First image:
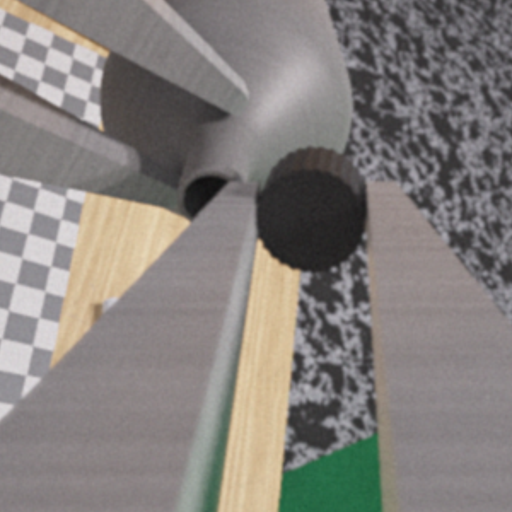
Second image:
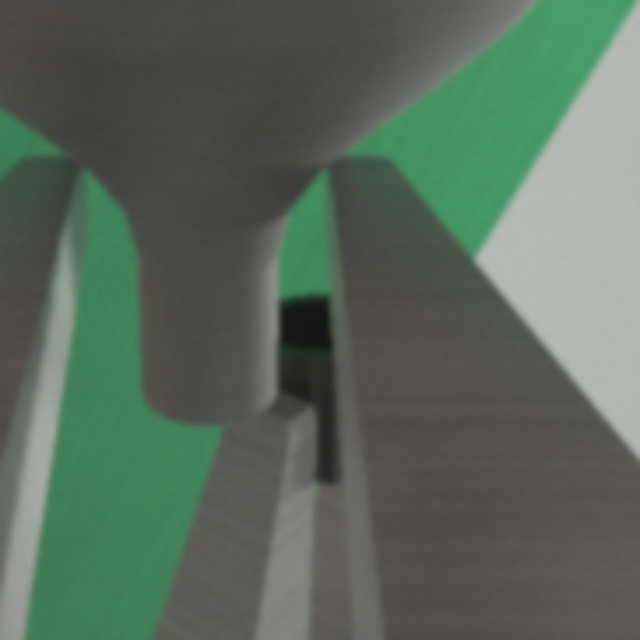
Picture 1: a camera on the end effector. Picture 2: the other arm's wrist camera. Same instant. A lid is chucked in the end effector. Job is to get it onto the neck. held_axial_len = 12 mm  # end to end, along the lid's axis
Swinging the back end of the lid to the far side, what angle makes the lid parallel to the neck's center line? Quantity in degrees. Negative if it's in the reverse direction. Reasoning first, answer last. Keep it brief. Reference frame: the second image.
Leading end at [329, 324]
10 mm back along its center line: [330, 425]
If it were straight, that would be at [326, 417]
The difference has a component of 9.5 px to the near side
At about 6.12 px/mm, that's 9.5 / 6.12 = 1.6 mm
Its back end leans asin(1.6 / 10) = 9° that way, so its leading end points to the far side
Final answer: +9
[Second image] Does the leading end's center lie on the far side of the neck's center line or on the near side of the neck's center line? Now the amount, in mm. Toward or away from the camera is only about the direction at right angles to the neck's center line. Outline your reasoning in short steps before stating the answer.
The second image: leading end at [329, 324], neck at [208, 390]
The first image: leading end at [315, 194], neck at [211, 200]
Let g be the gap along the axis, d the offset away from the second image's camera, and s the offset to the right in the second image
s ≈ 10.3 mm
In the second image it looks -5.7 mm out along the axis: 0.84 g - 0.54 d + 0.03 s = -5.7
In the first image it looks 16.1 mm across the axis (right is positive): 0.94 d + 0.35 s = 16.1
Solving: g = 1.4 mm, d = 13.3 mm
Final answer: far side, 13.3 mm
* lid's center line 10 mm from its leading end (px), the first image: [311, 217]
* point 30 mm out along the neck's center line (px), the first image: [190, 308]
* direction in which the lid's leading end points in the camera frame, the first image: [0.04, -0.33, 0.94]
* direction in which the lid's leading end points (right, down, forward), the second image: [-0.02, -0.97, -0.25]
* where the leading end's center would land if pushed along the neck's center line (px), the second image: [329, 310]
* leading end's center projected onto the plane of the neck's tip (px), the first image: [315, 191]
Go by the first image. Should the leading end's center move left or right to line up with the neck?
left
